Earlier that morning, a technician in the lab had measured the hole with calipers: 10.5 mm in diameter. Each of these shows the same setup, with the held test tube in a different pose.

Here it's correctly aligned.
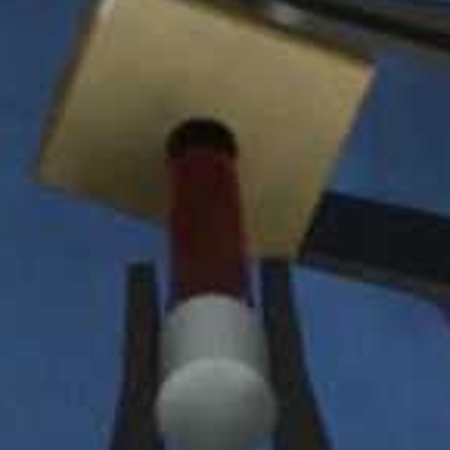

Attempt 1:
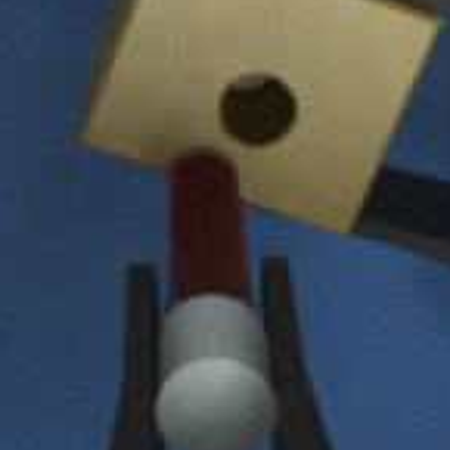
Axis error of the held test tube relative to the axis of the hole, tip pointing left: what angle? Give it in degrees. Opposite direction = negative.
-1
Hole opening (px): (257, 111)
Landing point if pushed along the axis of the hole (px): (202, 175)
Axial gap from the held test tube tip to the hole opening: 0.3 mm

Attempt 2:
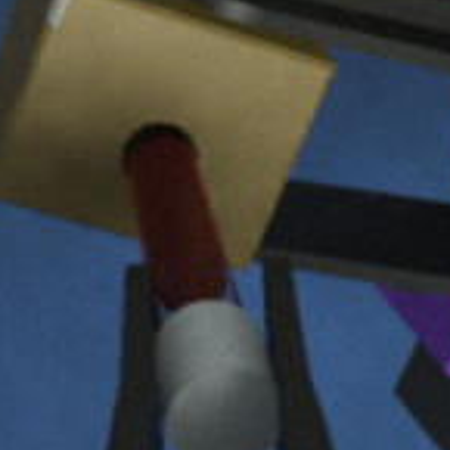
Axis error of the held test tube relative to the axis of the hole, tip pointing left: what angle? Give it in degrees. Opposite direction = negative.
0
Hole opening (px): (158, 158)
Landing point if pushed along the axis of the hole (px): (159, 158)
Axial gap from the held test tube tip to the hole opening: 2.4 mm

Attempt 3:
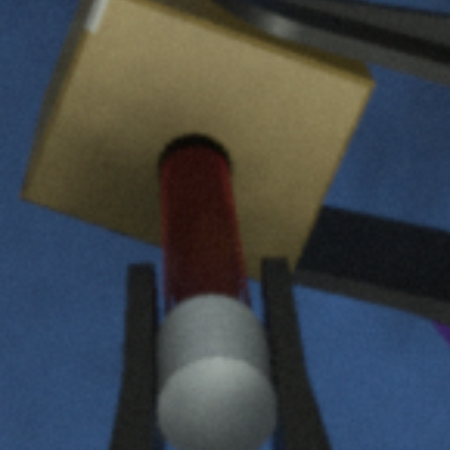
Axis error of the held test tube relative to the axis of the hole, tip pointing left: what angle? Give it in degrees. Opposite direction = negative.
1
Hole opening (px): (194, 169)
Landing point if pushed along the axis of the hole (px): (194, 169)
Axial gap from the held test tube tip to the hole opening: 2.6 mm

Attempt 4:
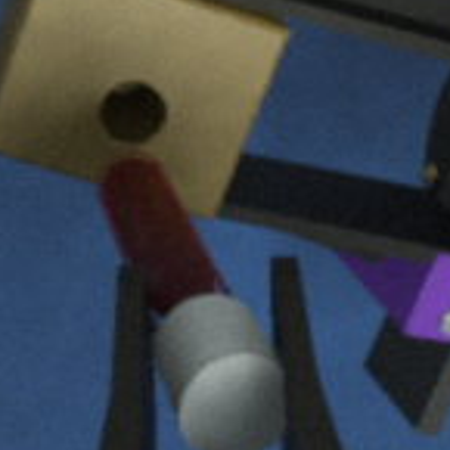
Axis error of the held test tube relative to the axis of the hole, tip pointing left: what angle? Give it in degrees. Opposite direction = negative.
7
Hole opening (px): (132, 114)
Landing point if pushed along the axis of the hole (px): (117, 115)
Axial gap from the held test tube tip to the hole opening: 25.6 mm

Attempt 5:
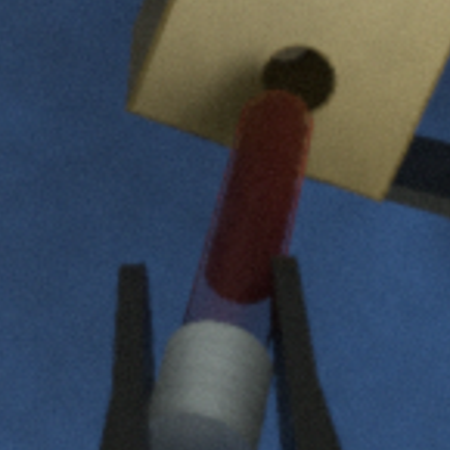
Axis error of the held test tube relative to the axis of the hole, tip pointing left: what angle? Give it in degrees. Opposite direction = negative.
-16
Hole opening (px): (297, 81)
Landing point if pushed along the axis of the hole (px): (271, 85)
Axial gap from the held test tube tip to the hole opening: 12.4 mm
